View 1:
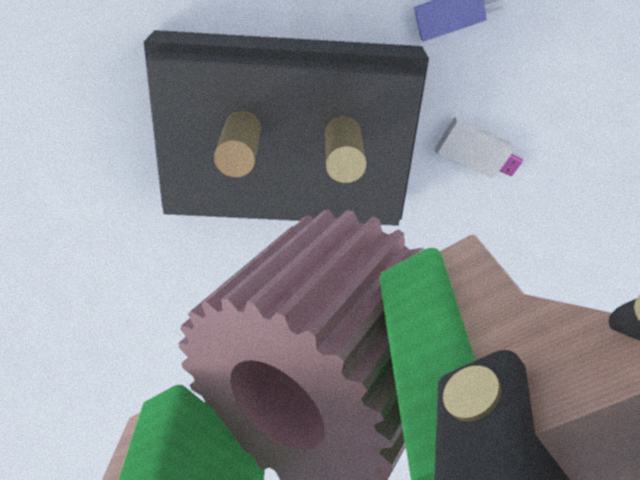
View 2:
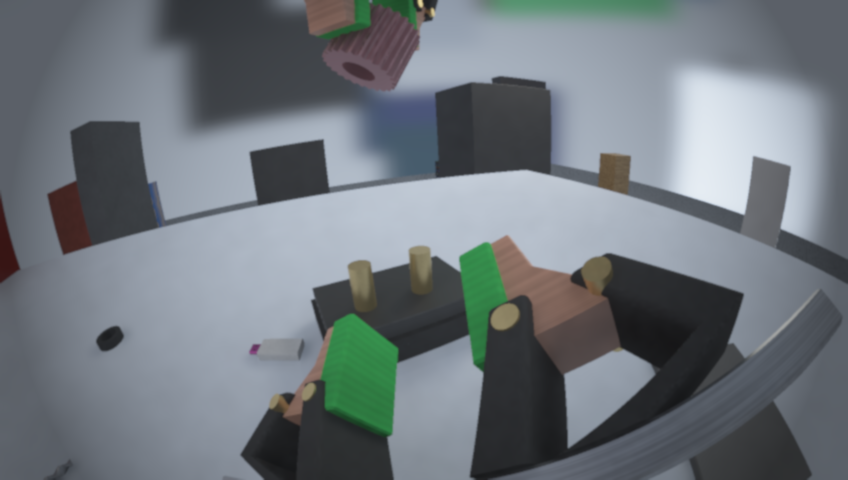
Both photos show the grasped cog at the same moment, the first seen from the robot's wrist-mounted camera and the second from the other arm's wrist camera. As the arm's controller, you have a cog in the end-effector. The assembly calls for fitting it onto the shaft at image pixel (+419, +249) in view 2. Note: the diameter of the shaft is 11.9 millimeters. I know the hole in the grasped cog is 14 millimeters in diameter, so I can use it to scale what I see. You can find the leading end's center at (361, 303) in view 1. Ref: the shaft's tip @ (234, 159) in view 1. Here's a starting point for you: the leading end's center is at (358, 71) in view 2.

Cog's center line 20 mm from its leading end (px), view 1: (287, 391)
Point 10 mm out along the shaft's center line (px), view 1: (230, 174)
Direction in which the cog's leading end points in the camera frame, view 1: [0.52, -0.48, 0.70]
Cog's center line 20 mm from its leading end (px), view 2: (381, 32)
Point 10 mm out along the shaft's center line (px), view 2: (418, 232)
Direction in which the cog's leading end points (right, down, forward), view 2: [-0.40, 0.92, 0.07]
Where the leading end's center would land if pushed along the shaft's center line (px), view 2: (378, 279)
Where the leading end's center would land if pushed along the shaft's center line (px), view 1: (340, 100)
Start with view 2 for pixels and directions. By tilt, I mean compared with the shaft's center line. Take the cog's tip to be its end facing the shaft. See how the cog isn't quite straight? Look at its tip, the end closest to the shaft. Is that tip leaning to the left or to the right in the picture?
Left
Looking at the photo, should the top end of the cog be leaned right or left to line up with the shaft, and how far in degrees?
Left, 28°
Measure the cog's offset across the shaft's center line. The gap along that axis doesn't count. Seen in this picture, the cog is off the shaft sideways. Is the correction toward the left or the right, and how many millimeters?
Toward the right, 21 mm
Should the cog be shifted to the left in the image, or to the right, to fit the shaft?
It should be shifted to the right.
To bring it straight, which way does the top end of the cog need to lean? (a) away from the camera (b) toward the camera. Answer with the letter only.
b
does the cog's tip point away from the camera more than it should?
no
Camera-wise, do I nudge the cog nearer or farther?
farther
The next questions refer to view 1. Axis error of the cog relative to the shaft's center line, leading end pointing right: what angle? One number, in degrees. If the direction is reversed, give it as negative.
31
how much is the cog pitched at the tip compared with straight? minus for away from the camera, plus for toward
+5°
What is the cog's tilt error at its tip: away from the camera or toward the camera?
The tip is off by 5° toward the camera.
